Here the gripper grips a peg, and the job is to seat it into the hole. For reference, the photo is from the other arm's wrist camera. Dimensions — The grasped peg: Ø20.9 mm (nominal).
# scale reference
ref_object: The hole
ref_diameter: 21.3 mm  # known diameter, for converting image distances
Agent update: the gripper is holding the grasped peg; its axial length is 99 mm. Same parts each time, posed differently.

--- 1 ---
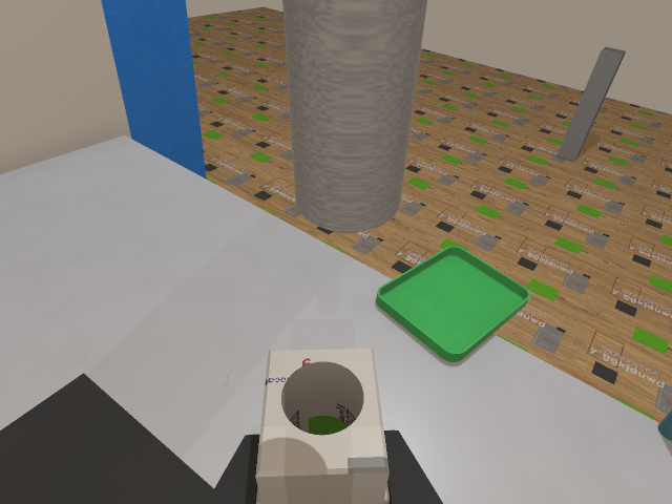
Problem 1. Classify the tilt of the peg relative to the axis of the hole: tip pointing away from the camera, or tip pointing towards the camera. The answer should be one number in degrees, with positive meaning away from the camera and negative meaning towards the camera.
4

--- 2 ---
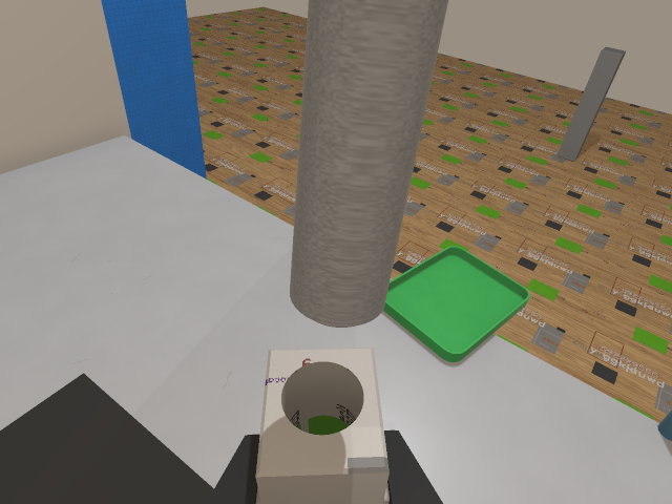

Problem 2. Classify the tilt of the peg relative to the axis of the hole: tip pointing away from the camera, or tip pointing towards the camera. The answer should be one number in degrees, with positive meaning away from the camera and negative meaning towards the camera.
-7
